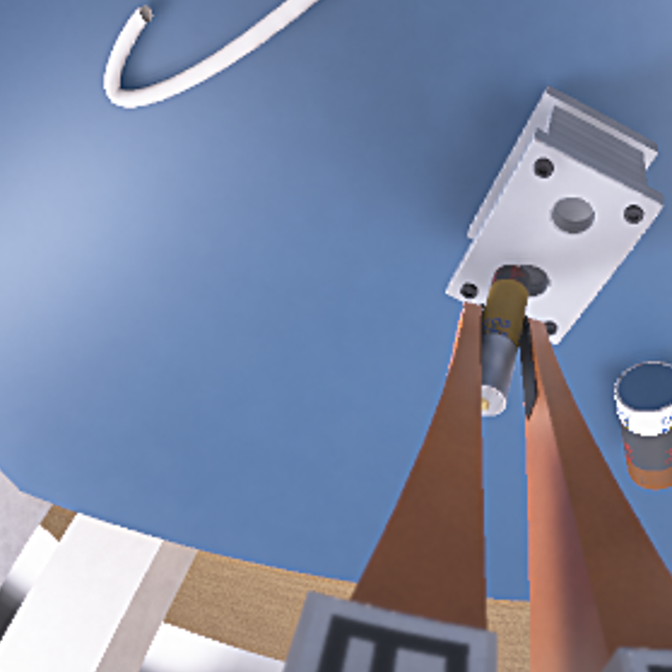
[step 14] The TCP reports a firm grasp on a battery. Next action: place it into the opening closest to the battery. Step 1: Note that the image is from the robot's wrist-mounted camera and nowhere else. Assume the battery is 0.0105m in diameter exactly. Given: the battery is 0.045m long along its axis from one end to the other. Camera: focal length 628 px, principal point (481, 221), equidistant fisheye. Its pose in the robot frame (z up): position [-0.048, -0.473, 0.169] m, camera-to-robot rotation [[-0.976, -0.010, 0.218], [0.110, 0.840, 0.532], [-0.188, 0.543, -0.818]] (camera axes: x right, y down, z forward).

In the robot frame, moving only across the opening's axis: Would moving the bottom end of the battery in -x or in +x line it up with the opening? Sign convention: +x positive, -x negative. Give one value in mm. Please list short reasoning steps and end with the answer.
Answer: Move right ≈ 4.5 mm, along [-0.97, 0.24, 0.00]
Move away from the camera ≈ 0.6 mm, along [0.24, 0.97, 0.00]
x: 4.5 × -0.97 + 0.6 × 0.24 = -4.2 mm
Answer: -4.2
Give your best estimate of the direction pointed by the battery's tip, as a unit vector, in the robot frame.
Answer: [0.00, 0.00, -1.00]
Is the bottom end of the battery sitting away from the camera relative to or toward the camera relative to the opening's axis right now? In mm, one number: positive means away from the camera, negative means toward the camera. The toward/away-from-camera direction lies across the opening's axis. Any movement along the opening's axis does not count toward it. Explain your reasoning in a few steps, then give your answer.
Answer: Tip at (512, 279), opening at (528, 281)
Gap along the axis ≈ 1.1 mm
Pushed straight in, it lands at (513, 276)
Its miss has a component of 1.8 px toward the camera
Scale that way ≈ 2.84 px/mm
Offset = 1.8 / 2.84 = 0.6 mm
Answer: -0.6
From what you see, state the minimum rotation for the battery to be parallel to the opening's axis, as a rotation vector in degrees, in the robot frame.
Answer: [0, 0, 0]
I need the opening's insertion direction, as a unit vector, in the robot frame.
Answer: [0.00, 0.00, -1.00]
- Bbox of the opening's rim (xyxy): [509, 266, 548, 297]
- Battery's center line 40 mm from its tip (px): (485, 388)
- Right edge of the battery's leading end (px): (530, 283)
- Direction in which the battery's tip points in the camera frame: [0.19, -0.54, 0.82]
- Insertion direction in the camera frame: [0.19, -0.54, 0.82]
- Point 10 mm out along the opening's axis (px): (524, 305)
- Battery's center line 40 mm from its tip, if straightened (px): (485, 388)
